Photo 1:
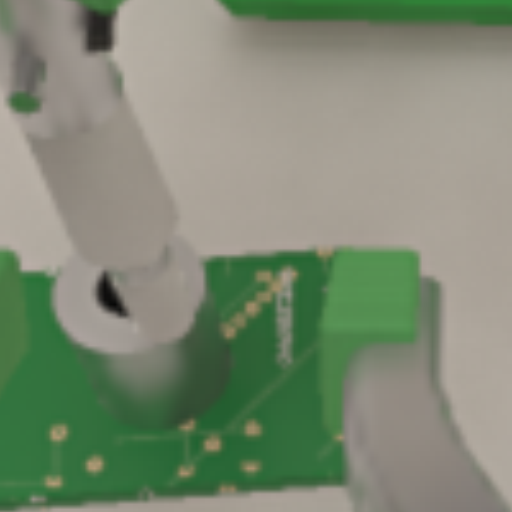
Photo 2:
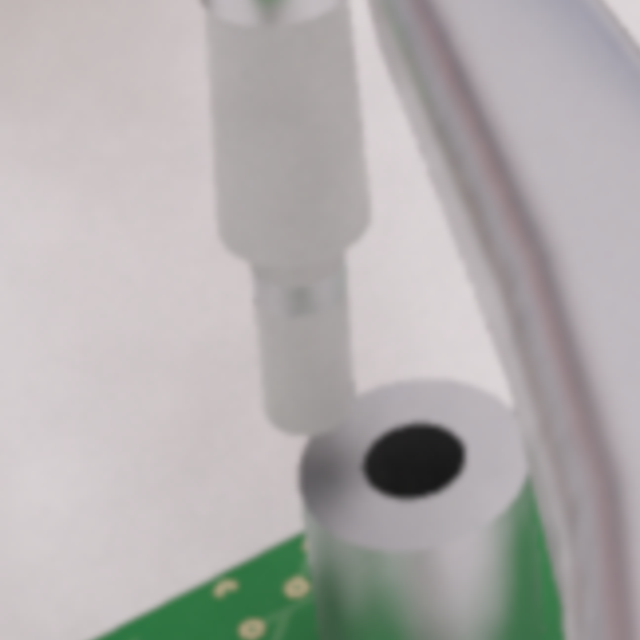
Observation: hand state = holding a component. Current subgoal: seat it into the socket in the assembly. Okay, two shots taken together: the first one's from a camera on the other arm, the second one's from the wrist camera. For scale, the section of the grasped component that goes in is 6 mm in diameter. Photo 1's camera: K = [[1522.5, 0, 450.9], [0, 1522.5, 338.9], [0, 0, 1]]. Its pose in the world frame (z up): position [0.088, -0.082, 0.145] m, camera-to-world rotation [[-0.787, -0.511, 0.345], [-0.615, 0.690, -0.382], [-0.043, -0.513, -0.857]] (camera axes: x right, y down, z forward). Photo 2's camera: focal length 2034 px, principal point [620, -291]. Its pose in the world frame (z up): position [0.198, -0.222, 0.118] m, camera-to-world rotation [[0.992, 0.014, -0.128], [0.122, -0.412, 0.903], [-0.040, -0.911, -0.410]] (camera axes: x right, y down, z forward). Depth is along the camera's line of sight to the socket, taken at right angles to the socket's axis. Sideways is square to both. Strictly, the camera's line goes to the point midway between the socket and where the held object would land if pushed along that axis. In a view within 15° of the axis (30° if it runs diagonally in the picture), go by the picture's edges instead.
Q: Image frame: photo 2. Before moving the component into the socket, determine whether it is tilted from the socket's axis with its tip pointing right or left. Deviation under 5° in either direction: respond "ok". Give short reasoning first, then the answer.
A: Tip at [309, 404]
20 mm back along its center line: [289, 155]
If it were straight, that would be at [276, 156]
The difference has a component of 13.1 px right
At about 16.51 px/mm, that's 13.1 / 16.51 = 0.8 mm
Its rear end leans asin(0.8 / 20) = 2° that way, so its tip points left
=> ok
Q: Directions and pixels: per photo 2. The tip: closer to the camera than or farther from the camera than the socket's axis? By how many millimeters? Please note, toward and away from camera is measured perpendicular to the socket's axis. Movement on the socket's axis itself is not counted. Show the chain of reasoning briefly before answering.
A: Photo 2: tip at [309, 404], socket at [414, 460]
Photo 1: tip at [165, 317], socket at [129, 287]
Let g be the gap along the axis, d the offset away from photo 2's camera, and s the offset to the right in photo 2
s ≈ -6.3 mm
In photo 2 it looks 4.4 mm out along the axis: 0.72 g + 0.69 d + 0.02 s = 4.4
In photo 1 it looks -3.9 mm out along the axis: 0.58 g - 0.58 d + 0.56 s = -3.9
Solving: g = 2.9 mm, d = 3.5 mm
=> farther, 3.5 mm
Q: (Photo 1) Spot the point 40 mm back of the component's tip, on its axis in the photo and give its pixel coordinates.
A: [36, 24]
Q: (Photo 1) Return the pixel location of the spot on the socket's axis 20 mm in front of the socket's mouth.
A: [78, 164]
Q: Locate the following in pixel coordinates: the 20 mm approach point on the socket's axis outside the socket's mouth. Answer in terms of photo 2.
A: [388, 213]
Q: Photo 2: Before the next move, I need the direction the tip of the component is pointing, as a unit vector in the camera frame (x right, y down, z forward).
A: [0.00, 0.91, 0.41]
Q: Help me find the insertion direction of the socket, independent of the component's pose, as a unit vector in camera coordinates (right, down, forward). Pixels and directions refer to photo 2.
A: [0.04, 0.91, 0.41]
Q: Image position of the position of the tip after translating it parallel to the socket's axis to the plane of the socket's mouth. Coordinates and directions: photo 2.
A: [314, 438]
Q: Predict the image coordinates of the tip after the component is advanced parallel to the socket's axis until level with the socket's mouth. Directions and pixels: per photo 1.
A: [171, 333]
